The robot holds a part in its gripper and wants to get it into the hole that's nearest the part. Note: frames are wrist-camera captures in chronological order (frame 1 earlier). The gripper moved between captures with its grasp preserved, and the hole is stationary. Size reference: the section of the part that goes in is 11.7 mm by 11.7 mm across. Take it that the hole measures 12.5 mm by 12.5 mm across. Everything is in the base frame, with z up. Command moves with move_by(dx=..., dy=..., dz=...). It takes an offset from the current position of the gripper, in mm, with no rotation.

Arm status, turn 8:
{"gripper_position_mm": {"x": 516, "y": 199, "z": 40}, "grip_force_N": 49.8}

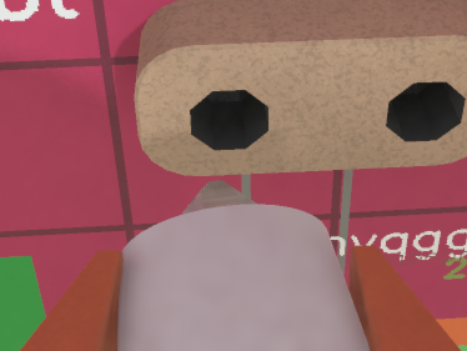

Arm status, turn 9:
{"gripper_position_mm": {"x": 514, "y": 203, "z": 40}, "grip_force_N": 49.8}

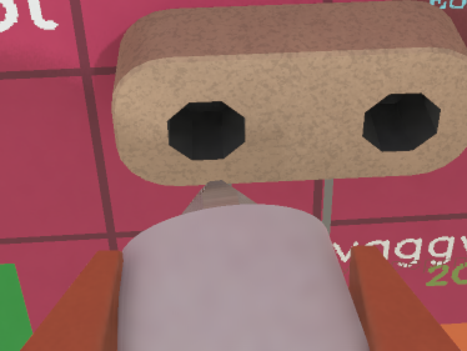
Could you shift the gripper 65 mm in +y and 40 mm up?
move_by(dx=0, dy=65, dz=40)

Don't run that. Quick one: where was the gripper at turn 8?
{"x": 516, "y": 199, "z": 40}
